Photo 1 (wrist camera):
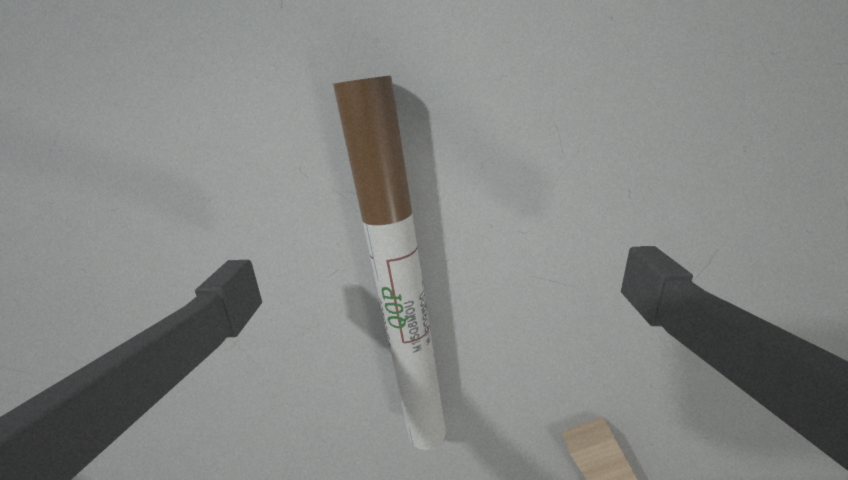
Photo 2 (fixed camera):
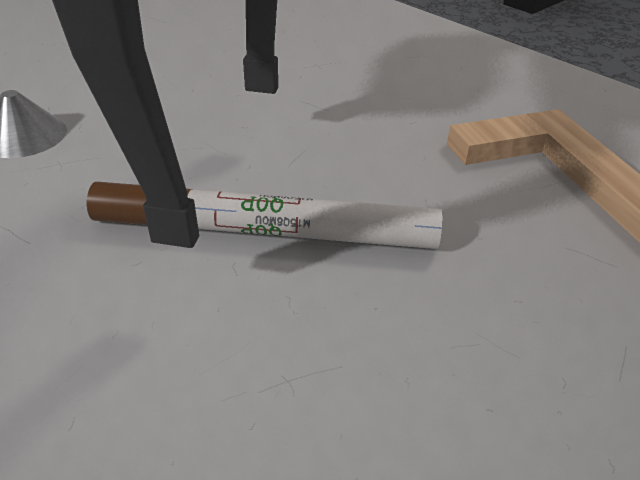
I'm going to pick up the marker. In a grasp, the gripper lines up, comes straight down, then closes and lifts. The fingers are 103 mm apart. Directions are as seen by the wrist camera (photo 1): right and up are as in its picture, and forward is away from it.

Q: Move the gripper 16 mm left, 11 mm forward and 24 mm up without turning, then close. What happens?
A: It's held firmly, and lifts cleanly.

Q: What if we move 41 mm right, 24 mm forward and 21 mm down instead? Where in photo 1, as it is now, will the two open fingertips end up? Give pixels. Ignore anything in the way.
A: (405, 332) and (704, 324)

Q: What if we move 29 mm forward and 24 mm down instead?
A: (293, 337) and (579, 329)
